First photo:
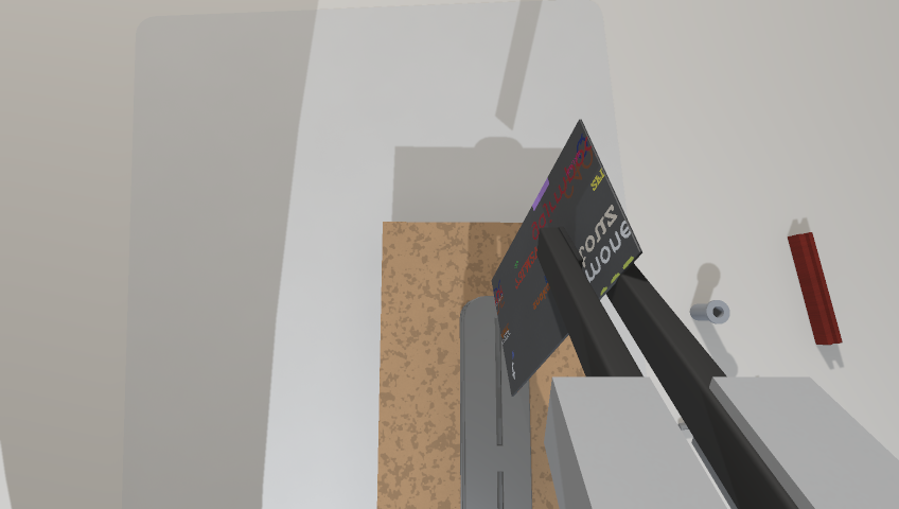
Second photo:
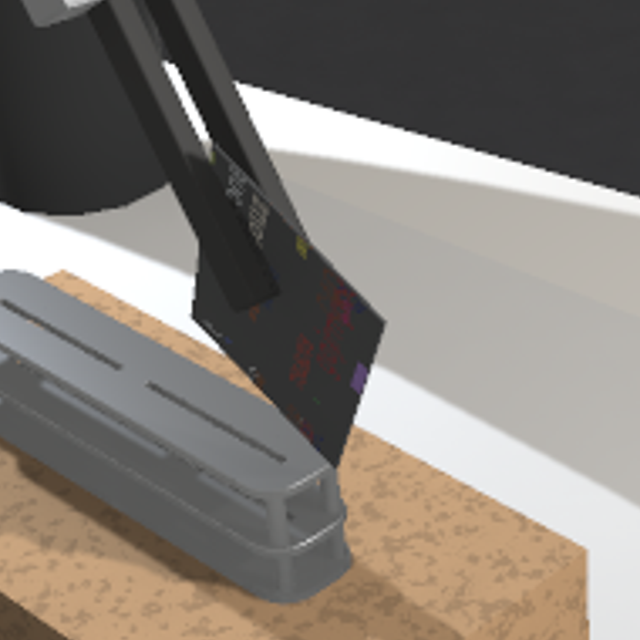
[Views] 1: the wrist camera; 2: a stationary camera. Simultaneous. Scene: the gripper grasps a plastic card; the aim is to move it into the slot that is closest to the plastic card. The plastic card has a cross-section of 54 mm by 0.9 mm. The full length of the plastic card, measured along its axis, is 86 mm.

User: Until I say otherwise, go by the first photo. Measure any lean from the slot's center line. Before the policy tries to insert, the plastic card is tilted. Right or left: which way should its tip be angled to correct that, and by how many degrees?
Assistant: Right, 13 degrees
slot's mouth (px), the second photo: [213, 420]
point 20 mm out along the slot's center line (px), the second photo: [203, 356]
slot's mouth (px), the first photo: [498, 380]
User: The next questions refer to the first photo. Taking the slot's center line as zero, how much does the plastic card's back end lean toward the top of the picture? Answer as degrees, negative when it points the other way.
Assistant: 32
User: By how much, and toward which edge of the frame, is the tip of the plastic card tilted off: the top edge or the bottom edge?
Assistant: 32° toward the bottom edge
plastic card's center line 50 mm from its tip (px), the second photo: [282, 306]
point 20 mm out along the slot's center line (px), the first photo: [505, 387]
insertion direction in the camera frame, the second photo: [-0.01, 0.80, 0.60]
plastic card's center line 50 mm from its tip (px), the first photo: [551, 258]
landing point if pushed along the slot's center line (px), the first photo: [495, 331]
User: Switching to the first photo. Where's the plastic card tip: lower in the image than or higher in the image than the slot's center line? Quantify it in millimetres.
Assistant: higher, 21.6 mm
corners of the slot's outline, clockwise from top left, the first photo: [495, 318], [500, 318], [502, 445], [497, 445]
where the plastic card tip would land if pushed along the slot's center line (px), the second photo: [271, 449]
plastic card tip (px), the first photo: [501, 333]
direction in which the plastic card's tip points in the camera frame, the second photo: [-0.27, 0.35, 0.90]
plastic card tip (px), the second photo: [264, 392]
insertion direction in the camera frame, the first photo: [-0.03, 0.14, 0.99]
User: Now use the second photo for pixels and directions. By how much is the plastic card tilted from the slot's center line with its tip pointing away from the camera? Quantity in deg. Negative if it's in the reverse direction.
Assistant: 34
